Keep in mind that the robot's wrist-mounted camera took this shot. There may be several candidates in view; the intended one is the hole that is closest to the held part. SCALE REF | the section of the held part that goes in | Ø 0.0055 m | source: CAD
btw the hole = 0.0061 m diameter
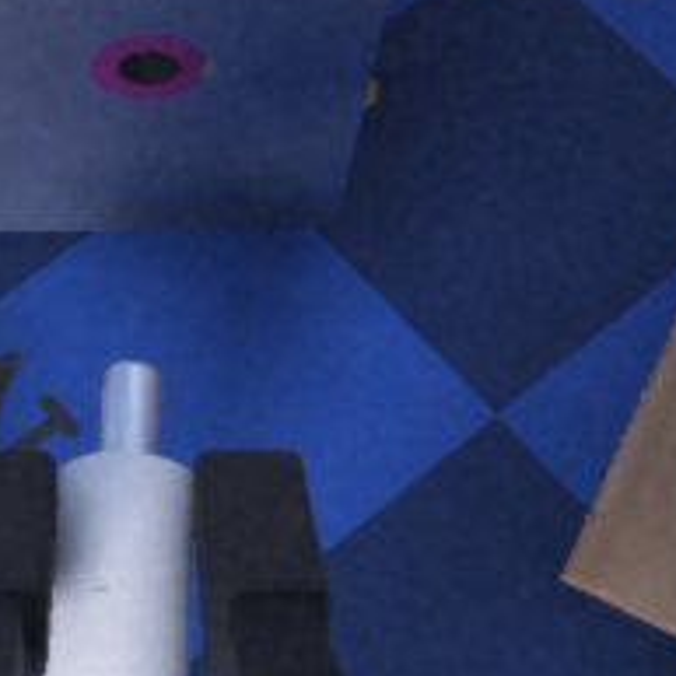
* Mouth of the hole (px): (148, 68)
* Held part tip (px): (133, 369)
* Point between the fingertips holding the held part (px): (124, 493)
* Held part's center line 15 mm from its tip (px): (124, 521)
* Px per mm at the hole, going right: 10.4
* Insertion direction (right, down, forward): [0.01, -0.92, 0.40]
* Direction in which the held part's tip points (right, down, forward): [0.07, -0.89, 0.46]
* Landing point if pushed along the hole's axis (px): (131, 90)
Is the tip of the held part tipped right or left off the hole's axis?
Right
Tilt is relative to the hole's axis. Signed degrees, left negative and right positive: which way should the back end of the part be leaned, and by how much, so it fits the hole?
+3°
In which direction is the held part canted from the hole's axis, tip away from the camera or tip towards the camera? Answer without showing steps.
Away
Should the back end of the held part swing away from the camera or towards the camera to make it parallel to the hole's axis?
Away
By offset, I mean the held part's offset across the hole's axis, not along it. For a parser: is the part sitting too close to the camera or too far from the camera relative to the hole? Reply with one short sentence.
It is too far from the camera.
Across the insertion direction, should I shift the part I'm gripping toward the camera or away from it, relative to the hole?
I should shift it toward the camera.
